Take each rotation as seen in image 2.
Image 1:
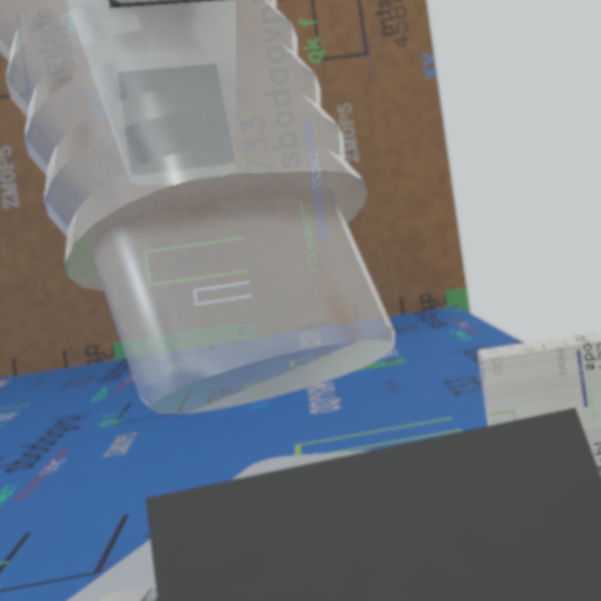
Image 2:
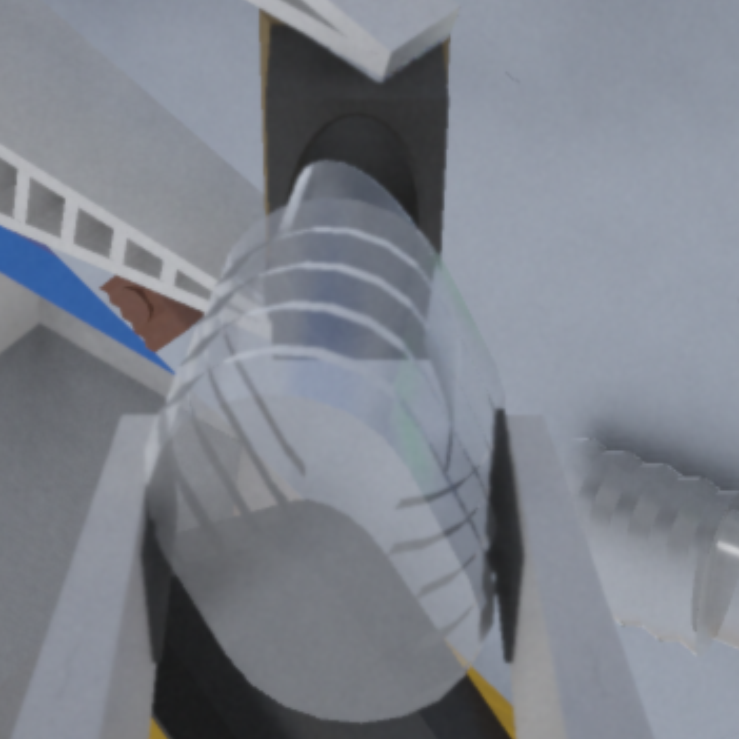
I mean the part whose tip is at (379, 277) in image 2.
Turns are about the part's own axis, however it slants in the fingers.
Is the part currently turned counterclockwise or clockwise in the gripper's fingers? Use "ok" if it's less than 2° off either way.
counterclockwise
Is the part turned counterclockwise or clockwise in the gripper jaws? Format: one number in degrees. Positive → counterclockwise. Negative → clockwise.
27
